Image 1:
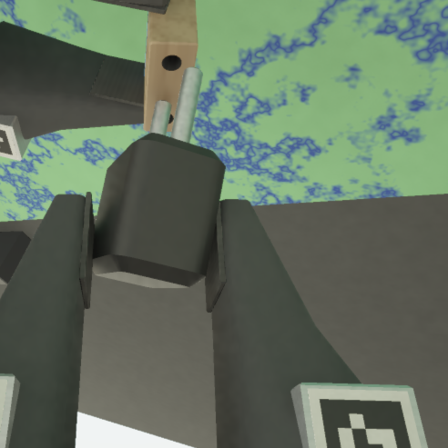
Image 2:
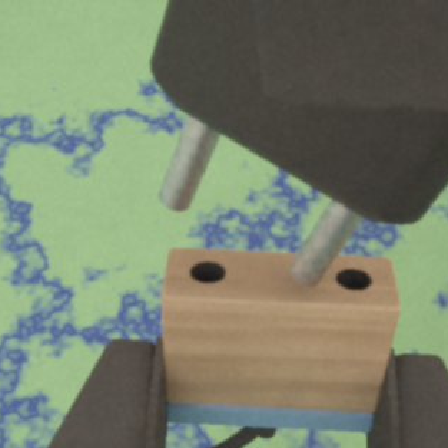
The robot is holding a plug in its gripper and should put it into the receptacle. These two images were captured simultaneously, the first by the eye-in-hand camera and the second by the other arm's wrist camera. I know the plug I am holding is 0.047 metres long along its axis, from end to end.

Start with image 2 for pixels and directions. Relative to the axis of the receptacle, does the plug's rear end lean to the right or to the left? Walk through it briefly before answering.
Tip at (238, 239)
10 mm back along its center line: (268, 181)
If it were straight, that would be at (241, 167)
The difference has a component of 27.8 px to the right
At about 8.48 px/mm, that's 27.8 / 8.48 = 3.3 mm
Its rear end leans asin(3.3 / 10) = 19° that way, so its tip points to the left
Answer: Right
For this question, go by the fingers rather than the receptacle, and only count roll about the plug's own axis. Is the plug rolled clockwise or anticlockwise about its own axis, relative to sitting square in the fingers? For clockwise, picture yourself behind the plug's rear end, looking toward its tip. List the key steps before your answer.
Across its tip, its midline runs from (159, 193) to (316, 284)
Square in the fingers, that would run from (151, 209) to (320, 267)
So it's rolled about 16° clockwise
Answer: Clockwise
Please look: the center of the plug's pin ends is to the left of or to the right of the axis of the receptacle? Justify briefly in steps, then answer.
Tip at (238, 239), receptacle at (280, 275)
Gap along the axis ≈ 4.2 mm
Pushed straight in, it lands at (237, 265)
Its miss has a component of 43.9 px to the left
Scale that way ≈ 7.64 px/mm
Offset = 43.9 / 7.64 = 5.7 mm
Answer: Left
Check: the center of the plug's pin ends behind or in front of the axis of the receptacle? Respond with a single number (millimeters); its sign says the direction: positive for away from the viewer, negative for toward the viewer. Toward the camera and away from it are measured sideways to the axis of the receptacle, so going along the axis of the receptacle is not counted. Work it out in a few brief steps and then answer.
Image 2: tip at (238, 239), receptacle at (280, 275)
Image 1: tip at (177, 88), receptacle at (168, 92)
Let g be the gap along the axis, d the offset away from image 2's camera, and s the offset to the right in image 2
s ≈ -5.7 mm
In image 2 it looks 4.2 mm out along the axis: 0.8 g + 0.6 d + 0.02 s = 4.2
In image 1 it looks 2.3 mm across the axis (right is positive): 0.99 d - 0.13 s = 2.3
Solving: g = 4.2 mm, d = 1.6 mm
Answer: 1.6
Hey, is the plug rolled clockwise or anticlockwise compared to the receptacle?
Clockwise
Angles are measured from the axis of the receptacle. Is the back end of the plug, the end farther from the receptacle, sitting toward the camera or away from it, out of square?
Toward the camera
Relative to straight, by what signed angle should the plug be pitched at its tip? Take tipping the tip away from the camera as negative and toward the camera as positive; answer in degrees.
+10°
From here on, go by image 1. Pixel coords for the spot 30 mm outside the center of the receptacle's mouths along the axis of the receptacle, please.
(169, 190)
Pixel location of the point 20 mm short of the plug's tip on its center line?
(161, 166)
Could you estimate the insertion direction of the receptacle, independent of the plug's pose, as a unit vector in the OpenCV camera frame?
[0.02, -0.89, 0.46]
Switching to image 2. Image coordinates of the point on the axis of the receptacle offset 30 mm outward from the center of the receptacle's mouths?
(303, 36)
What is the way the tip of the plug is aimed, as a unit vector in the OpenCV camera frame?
[-0.34, 0.52, 0.79]
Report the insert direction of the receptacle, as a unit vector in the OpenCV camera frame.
[-0.03, 0.70, 0.71]
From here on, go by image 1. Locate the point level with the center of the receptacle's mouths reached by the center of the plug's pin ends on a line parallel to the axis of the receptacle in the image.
(177, 75)
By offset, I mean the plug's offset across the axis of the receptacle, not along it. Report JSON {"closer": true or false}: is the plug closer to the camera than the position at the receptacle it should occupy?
{"closer": true}
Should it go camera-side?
No.
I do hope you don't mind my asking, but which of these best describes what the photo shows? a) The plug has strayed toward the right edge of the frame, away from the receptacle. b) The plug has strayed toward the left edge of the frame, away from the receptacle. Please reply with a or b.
a
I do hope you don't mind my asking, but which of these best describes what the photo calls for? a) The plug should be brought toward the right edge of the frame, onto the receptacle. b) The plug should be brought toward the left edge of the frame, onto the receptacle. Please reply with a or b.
b
